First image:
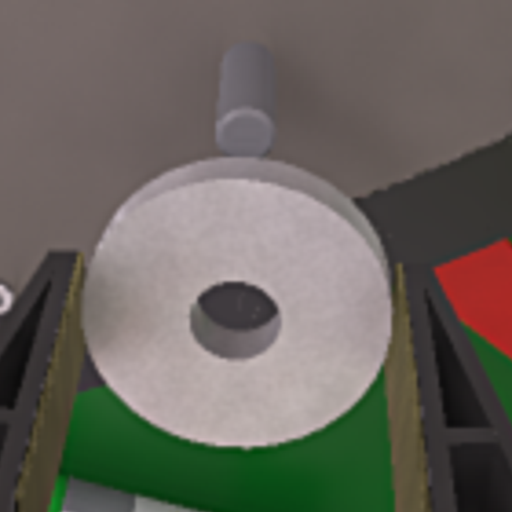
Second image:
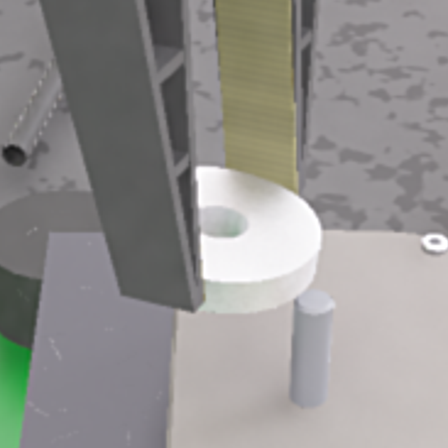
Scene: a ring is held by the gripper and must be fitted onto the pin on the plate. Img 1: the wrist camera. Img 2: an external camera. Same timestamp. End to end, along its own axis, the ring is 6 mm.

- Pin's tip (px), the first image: (245, 138)
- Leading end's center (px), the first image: (240, 293)
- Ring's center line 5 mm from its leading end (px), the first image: (236, 316)
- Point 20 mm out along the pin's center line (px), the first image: (241, 238)
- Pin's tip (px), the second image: (313, 299)
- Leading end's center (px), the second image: (214, 255)
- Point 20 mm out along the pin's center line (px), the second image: (320, 188)
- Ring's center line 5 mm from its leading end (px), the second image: (218, 228)
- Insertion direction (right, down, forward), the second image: [-0.04, 0.76, 0.65]
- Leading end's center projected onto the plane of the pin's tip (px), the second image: (214, 269)
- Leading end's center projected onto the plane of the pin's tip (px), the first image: (241, 279)

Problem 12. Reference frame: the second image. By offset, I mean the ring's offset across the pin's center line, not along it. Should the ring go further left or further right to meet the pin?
right

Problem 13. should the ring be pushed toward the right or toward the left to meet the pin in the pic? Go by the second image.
toward the right

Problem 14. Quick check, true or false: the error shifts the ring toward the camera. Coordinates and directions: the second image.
False

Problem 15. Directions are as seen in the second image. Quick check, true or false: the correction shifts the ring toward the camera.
True

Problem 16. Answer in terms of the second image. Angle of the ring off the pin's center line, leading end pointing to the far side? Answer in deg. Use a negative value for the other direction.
-1

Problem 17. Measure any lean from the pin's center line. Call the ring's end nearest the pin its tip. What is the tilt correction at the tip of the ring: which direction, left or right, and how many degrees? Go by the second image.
Right, 6°

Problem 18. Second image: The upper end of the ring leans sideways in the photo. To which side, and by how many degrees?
Right, 6°
